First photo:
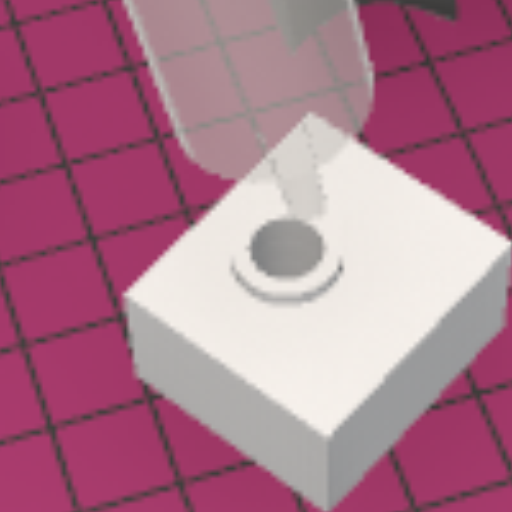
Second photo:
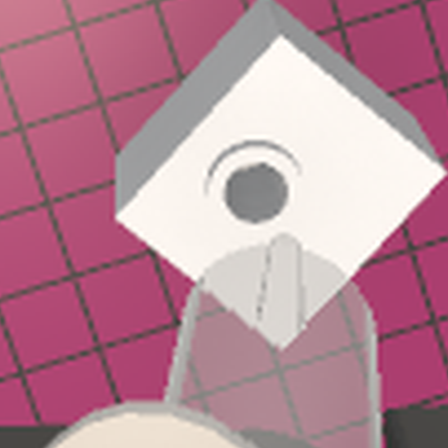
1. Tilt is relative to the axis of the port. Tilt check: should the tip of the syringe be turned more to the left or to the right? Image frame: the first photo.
left

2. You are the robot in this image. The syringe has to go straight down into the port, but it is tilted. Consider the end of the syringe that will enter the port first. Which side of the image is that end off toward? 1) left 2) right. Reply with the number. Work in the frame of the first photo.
2

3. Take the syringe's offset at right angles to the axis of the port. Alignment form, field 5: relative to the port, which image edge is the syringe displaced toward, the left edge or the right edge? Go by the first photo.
Right edge

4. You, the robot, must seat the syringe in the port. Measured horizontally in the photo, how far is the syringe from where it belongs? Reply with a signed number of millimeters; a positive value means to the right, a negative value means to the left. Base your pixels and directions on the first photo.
+3 mm

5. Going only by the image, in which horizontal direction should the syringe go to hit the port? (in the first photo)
Leftward

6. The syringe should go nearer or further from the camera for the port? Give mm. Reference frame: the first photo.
Further, 2 mm.
